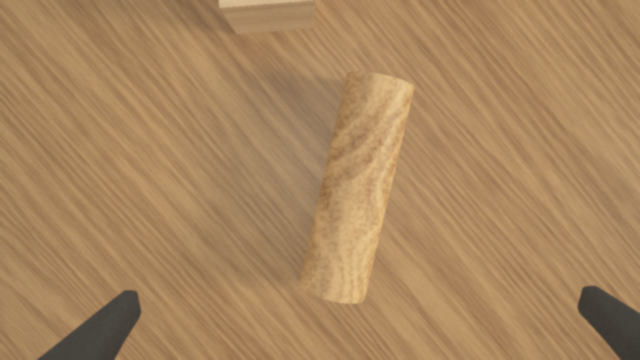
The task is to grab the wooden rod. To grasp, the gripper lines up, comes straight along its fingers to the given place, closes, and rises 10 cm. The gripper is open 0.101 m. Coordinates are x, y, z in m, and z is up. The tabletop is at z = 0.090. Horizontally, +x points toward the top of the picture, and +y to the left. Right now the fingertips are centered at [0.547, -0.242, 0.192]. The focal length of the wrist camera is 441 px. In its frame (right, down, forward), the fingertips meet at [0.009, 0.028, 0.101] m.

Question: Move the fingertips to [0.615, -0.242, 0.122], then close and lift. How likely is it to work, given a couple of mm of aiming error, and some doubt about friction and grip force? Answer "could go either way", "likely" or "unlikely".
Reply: unlikely

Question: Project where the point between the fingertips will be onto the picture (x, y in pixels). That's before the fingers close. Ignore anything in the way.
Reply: [344, 64]

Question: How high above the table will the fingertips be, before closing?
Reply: 0.032 m
